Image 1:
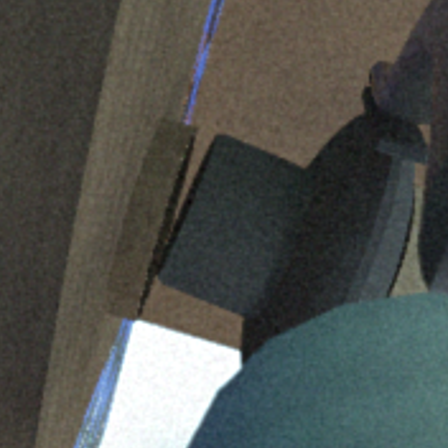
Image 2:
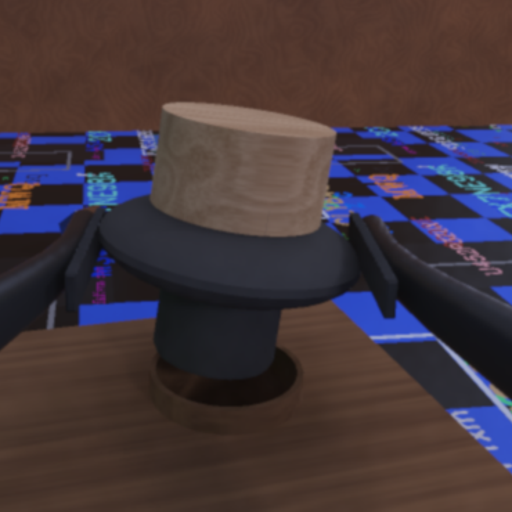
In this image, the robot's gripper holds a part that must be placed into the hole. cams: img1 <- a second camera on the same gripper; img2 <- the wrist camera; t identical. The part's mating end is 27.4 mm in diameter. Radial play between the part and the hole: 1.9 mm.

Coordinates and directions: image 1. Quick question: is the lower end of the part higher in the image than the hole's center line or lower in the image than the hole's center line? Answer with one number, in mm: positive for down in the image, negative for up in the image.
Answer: -4

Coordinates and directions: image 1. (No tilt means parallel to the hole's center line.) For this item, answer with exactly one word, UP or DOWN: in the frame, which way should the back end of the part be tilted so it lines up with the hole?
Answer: UP

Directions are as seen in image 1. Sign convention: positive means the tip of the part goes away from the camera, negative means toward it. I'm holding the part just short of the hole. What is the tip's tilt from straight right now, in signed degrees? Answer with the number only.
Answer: -6

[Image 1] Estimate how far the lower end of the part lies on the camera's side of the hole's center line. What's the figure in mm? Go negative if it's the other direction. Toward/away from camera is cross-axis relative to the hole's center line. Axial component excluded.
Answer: -2
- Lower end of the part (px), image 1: (186, 205)
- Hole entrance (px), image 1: (167, 224)
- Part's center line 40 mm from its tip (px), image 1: (399, 294)
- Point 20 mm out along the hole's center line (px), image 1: (282, 260)
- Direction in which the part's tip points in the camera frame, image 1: [-0.91, -0.40, -0.13]
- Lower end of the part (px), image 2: (212, 351)
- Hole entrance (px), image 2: (226, 367)
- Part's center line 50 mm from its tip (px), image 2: (246, 133)
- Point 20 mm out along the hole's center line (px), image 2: (228, 282)
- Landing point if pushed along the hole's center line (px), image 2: (212, 359)
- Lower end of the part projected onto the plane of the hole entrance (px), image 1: (174, 202)

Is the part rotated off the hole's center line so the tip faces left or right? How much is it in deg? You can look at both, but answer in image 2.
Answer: Left, 7°
